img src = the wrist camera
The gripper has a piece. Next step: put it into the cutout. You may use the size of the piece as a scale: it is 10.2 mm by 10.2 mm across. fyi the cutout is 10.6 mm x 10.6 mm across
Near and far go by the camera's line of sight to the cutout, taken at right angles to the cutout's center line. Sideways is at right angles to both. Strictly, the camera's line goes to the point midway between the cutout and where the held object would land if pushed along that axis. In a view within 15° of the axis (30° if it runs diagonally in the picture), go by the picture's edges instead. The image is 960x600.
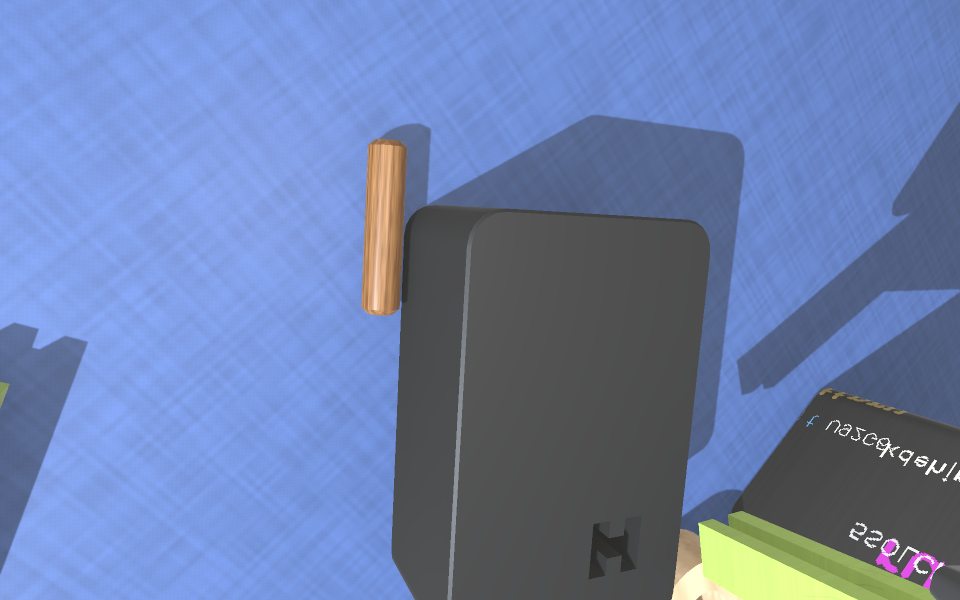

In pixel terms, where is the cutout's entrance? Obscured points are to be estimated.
(615, 546)

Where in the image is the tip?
(722, 543)

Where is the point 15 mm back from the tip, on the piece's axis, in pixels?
(785, 574)

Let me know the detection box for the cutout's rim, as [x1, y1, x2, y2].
[588, 516, 641, 578]

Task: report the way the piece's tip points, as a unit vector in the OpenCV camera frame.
[-0.34, 0.01, 0.94]

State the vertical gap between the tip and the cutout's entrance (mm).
3.7 mm

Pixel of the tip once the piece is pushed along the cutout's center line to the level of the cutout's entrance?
(708, 533)

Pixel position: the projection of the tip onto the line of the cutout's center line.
(628, 557)

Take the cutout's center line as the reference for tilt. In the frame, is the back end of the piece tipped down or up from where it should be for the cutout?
up

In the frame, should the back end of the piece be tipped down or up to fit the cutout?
down

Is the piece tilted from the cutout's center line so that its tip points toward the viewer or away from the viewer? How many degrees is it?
Away, 9°

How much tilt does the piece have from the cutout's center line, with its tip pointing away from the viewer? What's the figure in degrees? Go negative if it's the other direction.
9

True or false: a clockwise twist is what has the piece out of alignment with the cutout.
False

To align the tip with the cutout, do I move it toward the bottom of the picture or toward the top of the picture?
Down

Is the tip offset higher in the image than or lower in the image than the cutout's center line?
Higher

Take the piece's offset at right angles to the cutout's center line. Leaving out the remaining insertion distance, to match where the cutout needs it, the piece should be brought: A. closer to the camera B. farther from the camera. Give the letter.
A
